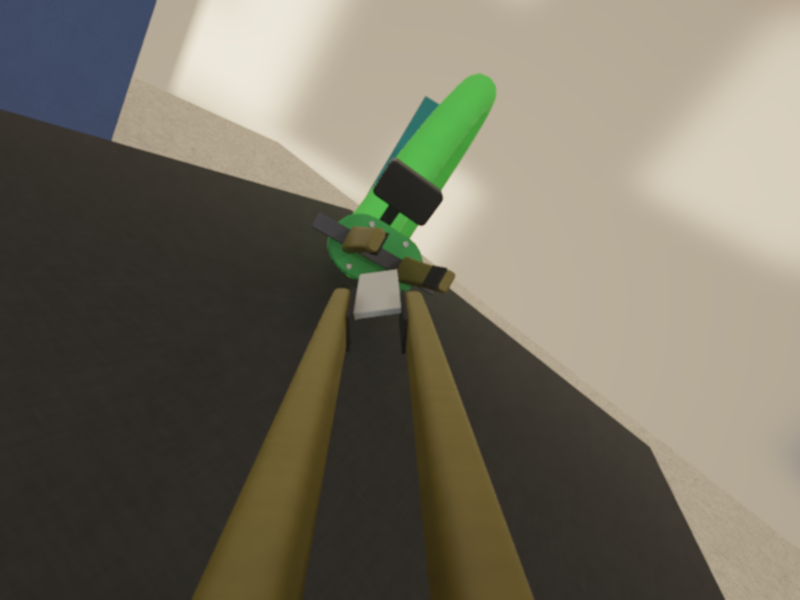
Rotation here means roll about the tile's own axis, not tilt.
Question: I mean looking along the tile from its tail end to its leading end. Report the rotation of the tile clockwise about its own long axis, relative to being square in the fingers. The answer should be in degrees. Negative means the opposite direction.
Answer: -11
